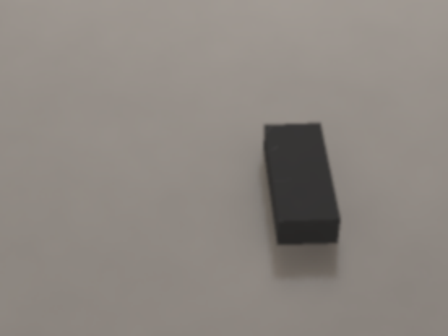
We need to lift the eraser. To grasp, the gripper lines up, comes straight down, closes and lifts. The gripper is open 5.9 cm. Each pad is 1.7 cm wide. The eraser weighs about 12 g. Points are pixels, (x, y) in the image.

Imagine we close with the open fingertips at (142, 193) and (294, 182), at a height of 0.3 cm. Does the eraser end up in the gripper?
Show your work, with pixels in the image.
Way in: a finger hits the eraser at (295, 152).
Answer: No.
